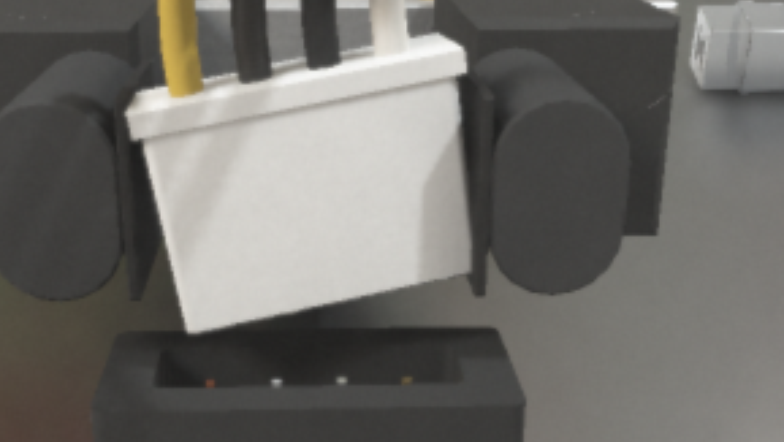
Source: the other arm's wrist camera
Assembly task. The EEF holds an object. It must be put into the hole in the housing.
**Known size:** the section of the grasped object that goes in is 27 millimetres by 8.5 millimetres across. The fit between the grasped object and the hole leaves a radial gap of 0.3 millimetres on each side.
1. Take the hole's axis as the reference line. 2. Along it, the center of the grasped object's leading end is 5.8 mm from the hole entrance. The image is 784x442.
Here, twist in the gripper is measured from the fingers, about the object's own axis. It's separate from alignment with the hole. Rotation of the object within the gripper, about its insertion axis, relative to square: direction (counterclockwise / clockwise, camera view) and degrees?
counterclockwise, 9°
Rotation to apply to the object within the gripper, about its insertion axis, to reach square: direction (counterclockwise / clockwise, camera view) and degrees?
clockwise, 9°
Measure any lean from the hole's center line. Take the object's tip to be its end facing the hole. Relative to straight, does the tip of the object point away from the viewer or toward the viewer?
away
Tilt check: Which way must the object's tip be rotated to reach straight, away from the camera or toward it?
The tip must be rotated 2° toward the camera.
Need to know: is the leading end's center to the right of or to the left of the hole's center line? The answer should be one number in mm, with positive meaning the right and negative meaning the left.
+2
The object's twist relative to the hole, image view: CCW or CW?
CCW
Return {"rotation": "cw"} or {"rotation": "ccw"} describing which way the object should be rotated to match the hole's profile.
{"rotation": "cw"}
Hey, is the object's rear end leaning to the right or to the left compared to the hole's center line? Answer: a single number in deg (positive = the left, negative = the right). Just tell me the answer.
+9
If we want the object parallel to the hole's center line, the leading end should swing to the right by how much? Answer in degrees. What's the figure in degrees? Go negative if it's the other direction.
-9
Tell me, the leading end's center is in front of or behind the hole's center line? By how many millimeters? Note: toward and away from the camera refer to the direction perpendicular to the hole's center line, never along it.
5 mm behind
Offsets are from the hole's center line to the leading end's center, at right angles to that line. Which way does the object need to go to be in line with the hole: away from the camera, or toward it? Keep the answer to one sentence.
It needs to go toward the camera.
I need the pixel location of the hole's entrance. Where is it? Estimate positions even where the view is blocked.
(308, 365)
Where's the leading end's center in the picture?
(328, 288)
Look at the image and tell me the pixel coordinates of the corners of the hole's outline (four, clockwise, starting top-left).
(161, 348), (454, 344), (466, 383), (150, 388)
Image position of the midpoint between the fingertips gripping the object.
(306, 202)
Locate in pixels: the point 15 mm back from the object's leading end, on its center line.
(300, 130)
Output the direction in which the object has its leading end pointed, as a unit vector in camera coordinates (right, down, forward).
[0.15, 0.89, 0.43]
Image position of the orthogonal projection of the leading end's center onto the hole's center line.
(307, 306)
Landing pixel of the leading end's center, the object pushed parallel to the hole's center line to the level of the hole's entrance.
(329, 346)
